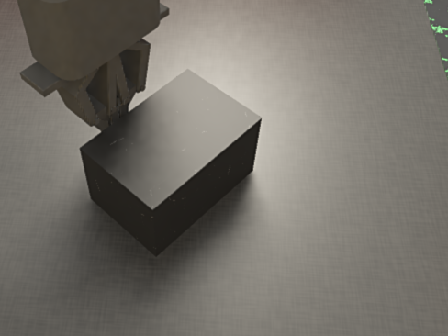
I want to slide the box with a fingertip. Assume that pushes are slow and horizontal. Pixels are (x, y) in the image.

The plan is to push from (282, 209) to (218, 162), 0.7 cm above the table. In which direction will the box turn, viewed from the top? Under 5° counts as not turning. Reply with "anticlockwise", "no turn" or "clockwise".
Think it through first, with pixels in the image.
In the image, it goes mostly left.
The center of mass is at (172, 160). Projected to the push's height, it's at (172, 179).
The push's line passes above the center of mass.
Pushing left, above the center of mass, turns it counterclockwise.
Answer: anticlockwise
